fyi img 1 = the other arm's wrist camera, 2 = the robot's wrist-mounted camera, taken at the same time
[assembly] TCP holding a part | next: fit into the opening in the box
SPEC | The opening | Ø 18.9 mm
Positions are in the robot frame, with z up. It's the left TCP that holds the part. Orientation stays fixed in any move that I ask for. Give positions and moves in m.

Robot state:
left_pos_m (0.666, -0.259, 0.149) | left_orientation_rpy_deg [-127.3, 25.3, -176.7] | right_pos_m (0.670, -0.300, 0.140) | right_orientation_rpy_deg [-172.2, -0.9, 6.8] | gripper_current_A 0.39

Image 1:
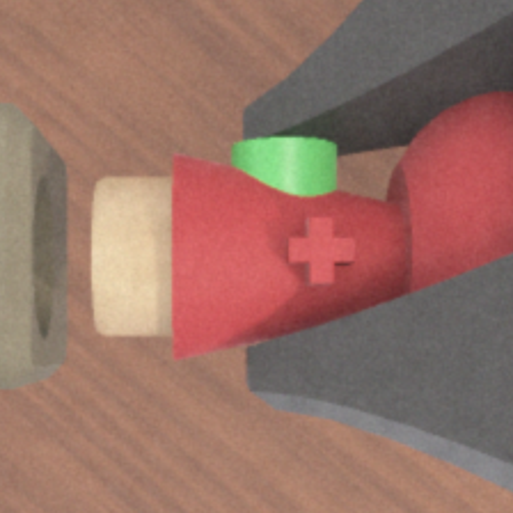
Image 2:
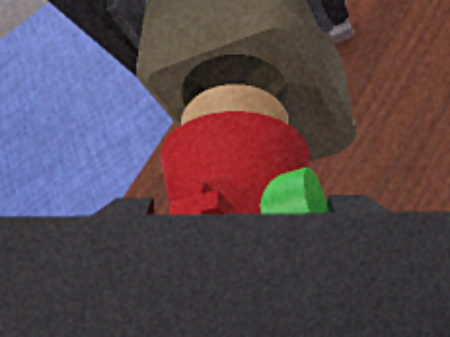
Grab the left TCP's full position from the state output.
(0.666, -0.259, 0.149)

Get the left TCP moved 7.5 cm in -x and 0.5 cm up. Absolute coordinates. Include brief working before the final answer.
Now at (0.666, -0.259, 0.149)
Move by (-0.075, 0.000, 0.005)
x: 0.666 - 0.075 = 0.591
y: -0.259 + 0.000 = -0.259
z: 0.149 + 0.005 = 0.154
So: (0.591, -0.259, 0.154)
